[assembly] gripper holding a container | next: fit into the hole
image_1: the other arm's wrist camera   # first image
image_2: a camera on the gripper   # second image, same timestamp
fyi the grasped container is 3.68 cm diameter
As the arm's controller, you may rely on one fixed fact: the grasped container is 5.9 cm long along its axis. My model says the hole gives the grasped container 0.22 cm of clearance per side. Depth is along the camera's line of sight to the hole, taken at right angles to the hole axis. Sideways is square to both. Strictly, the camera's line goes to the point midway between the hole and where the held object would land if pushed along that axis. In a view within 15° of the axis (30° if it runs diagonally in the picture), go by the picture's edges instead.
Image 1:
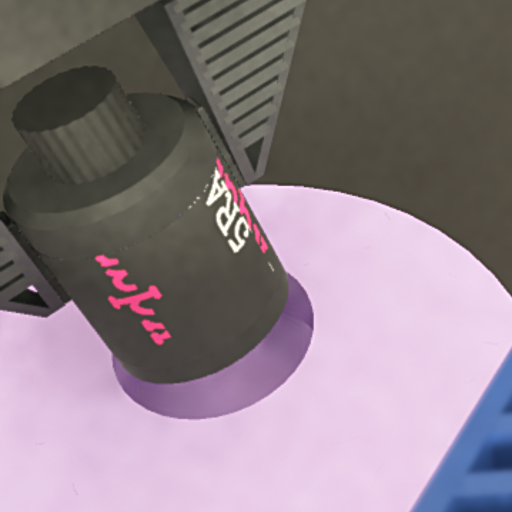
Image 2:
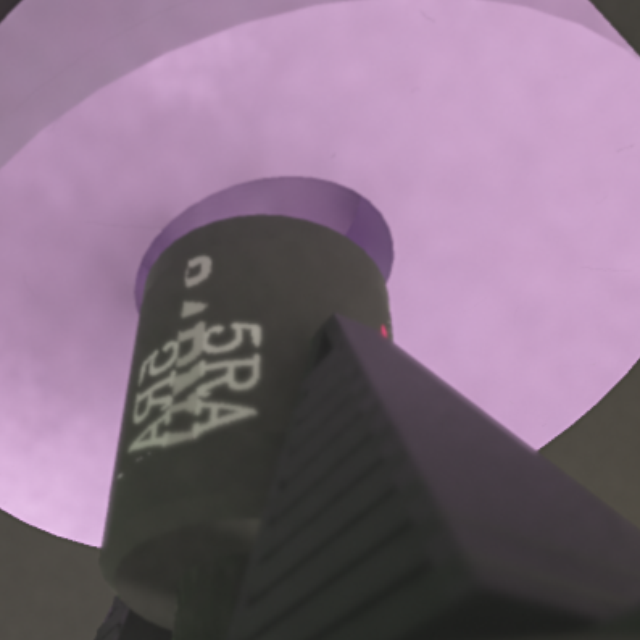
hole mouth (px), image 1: (214, 333)
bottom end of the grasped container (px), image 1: (207, 318)
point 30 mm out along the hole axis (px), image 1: (178, 242)
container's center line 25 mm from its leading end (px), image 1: (151, 233)
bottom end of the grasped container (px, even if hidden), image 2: (266, 300)
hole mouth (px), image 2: (267, 283)
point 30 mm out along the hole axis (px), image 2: (316, 441)
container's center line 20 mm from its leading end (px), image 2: (263, 405)
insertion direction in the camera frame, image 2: [-0.24, -0.76, 0.60]
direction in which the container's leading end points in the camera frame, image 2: [0.00, -0.77, 0.64]
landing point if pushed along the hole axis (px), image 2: (261, 281)
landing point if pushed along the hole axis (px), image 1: (211, 329)
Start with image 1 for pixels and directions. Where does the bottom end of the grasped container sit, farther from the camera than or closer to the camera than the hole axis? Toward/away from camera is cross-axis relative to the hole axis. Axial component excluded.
farther
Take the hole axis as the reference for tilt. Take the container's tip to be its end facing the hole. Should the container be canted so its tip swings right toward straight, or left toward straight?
Left
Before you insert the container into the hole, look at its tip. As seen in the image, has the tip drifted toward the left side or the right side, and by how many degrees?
The right side, 8 degrees
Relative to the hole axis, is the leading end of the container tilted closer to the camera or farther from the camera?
closer
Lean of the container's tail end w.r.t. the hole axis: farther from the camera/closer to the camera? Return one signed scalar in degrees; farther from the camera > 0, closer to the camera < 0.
11
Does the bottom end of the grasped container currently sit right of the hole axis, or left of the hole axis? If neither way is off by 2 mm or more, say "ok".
ok
